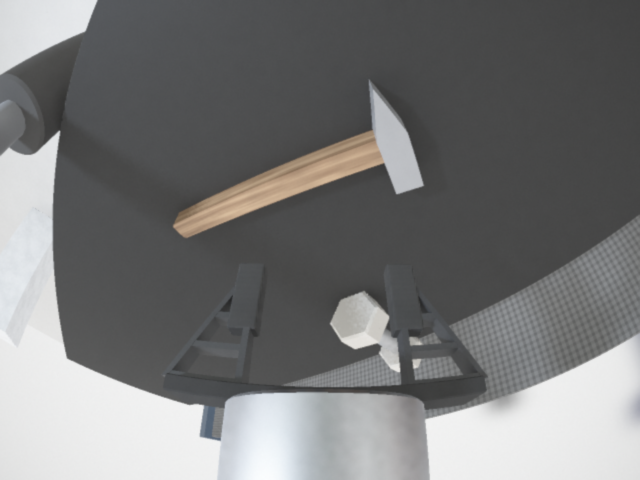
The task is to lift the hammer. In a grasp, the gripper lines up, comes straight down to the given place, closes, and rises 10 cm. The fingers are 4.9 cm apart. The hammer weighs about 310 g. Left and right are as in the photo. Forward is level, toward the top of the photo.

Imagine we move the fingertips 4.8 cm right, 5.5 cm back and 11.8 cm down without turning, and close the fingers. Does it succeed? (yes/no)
no

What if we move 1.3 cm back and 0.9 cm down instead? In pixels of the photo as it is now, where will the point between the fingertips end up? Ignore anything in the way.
(324, 271)

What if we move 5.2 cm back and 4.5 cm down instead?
(325, 261)

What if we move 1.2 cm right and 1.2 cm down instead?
(353, 248)

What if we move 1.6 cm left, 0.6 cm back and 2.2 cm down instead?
(292, 239)
